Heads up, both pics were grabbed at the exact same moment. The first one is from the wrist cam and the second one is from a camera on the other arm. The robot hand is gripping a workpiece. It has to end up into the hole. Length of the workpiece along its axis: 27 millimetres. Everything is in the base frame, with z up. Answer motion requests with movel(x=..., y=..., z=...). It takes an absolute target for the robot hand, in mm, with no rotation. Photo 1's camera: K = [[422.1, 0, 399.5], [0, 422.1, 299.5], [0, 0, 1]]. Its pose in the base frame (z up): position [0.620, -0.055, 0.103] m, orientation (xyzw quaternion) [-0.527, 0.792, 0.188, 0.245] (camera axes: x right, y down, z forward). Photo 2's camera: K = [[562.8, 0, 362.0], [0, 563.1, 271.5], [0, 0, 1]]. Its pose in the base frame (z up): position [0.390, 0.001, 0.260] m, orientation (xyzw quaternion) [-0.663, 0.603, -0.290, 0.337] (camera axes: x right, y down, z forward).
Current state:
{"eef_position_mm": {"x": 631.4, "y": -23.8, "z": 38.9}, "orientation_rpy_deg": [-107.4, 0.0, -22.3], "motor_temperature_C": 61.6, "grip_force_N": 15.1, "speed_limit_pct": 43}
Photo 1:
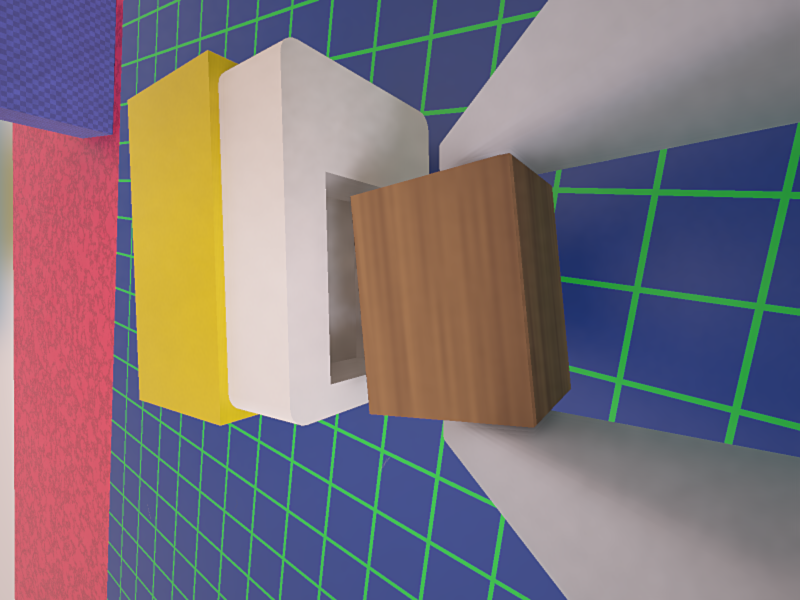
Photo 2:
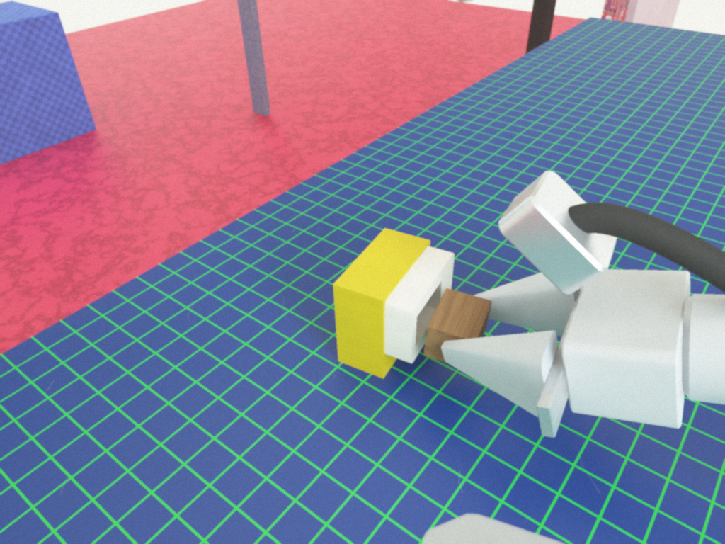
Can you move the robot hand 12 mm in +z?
movel(x=631.4, y=-23.8, z=50.9)
